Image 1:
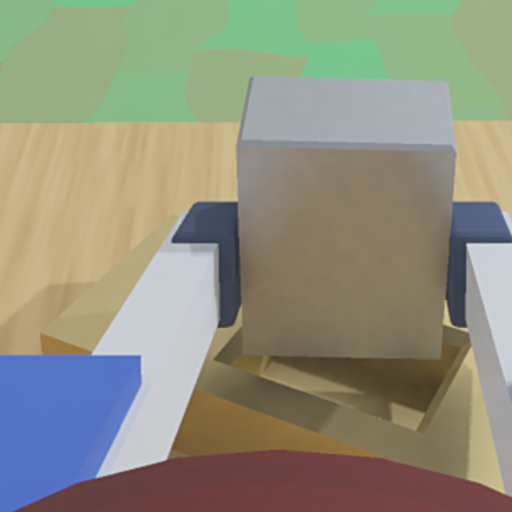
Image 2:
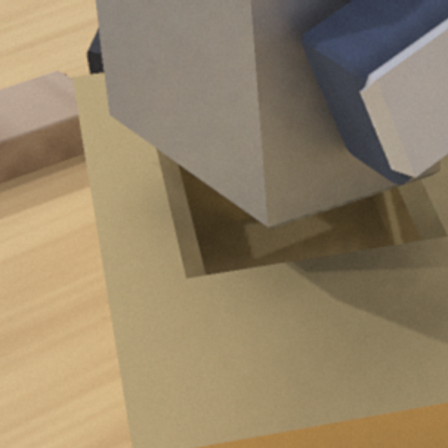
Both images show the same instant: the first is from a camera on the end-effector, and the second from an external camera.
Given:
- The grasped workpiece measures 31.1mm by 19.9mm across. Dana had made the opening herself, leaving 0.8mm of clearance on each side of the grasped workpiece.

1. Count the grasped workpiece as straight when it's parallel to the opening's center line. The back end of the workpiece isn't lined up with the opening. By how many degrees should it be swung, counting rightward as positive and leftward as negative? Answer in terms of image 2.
-3°

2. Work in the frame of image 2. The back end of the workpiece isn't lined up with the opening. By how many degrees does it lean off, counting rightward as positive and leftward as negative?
+3°

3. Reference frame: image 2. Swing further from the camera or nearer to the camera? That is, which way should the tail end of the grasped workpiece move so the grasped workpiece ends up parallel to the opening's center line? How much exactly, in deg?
0°

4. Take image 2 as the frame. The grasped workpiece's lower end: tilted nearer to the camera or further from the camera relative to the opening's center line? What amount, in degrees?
0°

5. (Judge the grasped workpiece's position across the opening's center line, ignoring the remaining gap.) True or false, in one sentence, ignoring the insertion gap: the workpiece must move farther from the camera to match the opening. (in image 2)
True, it must move farther from the camera.

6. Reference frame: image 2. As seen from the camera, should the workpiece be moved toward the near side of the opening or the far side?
far

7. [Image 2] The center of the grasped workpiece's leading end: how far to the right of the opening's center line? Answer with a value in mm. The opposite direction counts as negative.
-1.5

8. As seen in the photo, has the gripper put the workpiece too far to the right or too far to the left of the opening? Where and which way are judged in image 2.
It has put it too far to the left.

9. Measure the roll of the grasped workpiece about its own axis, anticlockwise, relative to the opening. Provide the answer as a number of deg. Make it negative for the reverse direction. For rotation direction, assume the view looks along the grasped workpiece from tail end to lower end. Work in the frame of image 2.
23

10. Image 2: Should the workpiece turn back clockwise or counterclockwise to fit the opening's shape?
clockwise
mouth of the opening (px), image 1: x=348, y=347
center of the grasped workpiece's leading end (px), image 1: x=343, y=318
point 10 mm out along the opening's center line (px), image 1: x=350, y=298
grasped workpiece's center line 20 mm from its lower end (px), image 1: x=345, y=219
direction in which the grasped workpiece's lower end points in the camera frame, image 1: [-0.03, 0.88, 0.48]
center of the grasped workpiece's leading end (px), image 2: x=271, y=148
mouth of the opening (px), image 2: x=289, y=174
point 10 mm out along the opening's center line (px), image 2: x=278, y=85
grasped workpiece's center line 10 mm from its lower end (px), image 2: x=264, y=55
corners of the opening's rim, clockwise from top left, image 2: x=169, y=124, x=362, y=96, x=423, y=230, x=204, y=265
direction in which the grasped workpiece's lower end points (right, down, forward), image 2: [-0.01, 0.83, 0.55]
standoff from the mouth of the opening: 4.1 mm
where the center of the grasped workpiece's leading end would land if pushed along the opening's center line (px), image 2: x=276, y=184
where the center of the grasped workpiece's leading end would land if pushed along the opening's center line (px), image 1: x=342, y=337

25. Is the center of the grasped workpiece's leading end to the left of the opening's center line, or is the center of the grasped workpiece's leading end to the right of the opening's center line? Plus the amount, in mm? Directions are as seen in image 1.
1.1 mm left

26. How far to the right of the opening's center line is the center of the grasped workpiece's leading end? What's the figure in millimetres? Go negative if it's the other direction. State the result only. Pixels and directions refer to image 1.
-1.1
